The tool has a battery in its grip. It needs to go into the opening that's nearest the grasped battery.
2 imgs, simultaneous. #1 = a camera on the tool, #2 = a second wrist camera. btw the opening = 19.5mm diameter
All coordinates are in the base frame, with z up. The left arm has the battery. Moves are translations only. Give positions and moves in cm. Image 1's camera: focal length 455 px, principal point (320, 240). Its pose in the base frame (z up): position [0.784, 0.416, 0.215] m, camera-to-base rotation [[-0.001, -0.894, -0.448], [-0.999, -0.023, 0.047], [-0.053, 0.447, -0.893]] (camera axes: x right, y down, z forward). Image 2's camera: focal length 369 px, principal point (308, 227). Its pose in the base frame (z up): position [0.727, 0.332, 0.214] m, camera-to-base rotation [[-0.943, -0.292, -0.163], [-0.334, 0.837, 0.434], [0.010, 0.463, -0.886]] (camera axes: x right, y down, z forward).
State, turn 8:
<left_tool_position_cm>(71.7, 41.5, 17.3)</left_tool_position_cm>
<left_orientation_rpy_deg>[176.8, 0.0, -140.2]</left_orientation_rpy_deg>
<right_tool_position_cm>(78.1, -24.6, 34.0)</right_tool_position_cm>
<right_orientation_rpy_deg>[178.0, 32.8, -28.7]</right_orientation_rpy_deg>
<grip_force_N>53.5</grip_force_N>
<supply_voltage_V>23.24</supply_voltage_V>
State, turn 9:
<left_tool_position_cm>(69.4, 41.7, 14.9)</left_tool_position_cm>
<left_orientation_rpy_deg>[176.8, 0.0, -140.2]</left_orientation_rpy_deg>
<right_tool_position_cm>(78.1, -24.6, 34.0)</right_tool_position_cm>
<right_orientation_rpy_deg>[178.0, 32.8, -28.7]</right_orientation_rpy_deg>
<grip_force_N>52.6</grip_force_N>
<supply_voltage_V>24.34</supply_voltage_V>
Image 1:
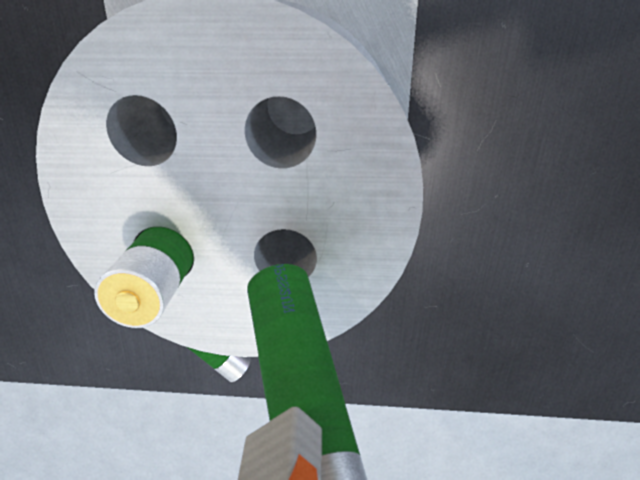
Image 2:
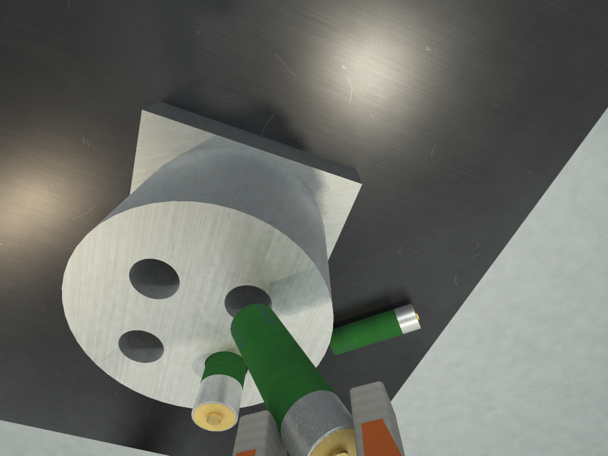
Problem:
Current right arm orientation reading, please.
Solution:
[178.0, 32.8, -28.7]

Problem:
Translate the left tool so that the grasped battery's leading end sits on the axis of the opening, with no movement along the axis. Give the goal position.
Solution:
(69.8, 41.6, 14.9)

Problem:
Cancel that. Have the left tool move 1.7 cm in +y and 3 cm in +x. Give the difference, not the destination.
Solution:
(3.0, 1.7, 0.0)

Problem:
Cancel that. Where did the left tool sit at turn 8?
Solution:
(71.7, 41.5, 17.3)
